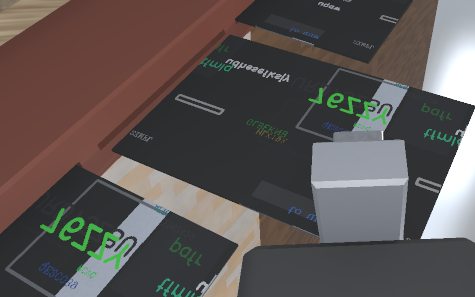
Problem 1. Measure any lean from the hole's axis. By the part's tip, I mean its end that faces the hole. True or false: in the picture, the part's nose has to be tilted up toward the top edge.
True
